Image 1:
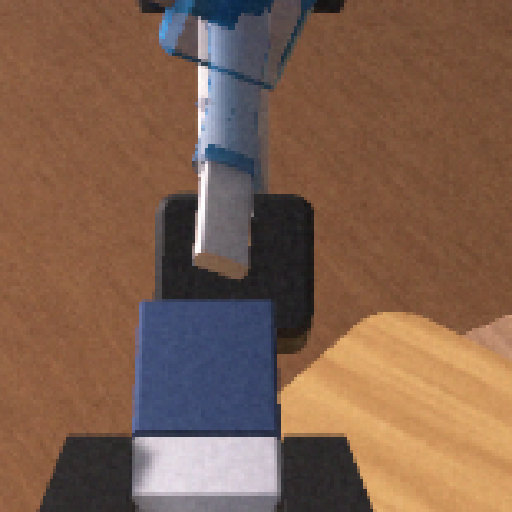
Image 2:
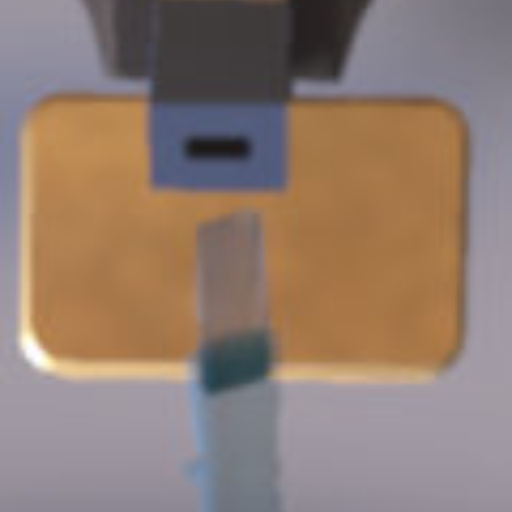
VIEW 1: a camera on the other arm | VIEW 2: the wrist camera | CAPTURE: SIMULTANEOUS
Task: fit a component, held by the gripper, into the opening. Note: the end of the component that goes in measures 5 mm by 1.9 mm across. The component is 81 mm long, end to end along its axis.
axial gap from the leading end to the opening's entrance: 13.0 mm
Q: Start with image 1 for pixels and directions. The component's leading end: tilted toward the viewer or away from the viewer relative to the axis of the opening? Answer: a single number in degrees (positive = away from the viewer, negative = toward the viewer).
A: -0.8
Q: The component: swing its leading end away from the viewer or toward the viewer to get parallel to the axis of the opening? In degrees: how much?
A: away, 0.8°
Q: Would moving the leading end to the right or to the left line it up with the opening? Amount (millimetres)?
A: left, 1.1 mm
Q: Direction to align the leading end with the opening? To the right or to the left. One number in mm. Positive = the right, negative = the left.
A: -1.1
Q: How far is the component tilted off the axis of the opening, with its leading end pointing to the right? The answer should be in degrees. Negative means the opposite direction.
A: -2.6
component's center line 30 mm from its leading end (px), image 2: (239, 490)
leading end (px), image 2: (228, 225)
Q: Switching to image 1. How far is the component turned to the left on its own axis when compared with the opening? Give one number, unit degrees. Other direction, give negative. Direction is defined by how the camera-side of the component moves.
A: -20.9
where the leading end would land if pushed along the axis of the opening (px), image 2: (232, 128)
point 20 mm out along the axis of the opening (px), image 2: (211, 303)
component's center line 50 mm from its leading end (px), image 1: (240, 9)
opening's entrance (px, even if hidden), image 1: (207, 338)
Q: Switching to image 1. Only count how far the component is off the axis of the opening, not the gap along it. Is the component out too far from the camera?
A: Yes
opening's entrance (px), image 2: (217, 148)
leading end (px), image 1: (220, 265)
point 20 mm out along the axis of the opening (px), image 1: (208, 203)
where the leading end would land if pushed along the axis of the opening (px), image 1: (221, 356)
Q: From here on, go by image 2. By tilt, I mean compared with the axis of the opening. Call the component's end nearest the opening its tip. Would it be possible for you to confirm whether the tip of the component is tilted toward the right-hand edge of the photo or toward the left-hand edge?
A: It is tilted toward the left-hand edge.
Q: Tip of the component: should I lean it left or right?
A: Right.
